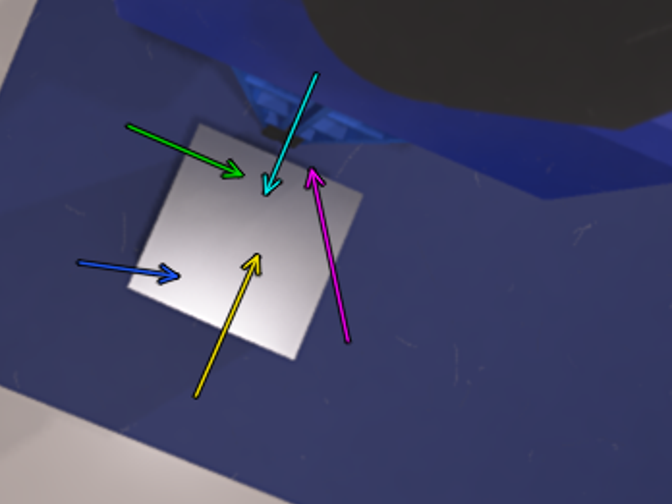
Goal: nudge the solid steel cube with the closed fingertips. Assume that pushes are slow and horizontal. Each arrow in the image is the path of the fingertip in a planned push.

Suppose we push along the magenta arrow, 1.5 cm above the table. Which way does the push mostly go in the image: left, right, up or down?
up

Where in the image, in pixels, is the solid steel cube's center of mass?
(238, 241)

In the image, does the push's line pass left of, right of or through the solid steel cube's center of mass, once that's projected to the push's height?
Right of it

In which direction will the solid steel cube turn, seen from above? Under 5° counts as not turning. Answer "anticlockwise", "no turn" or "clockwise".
anticlockwise
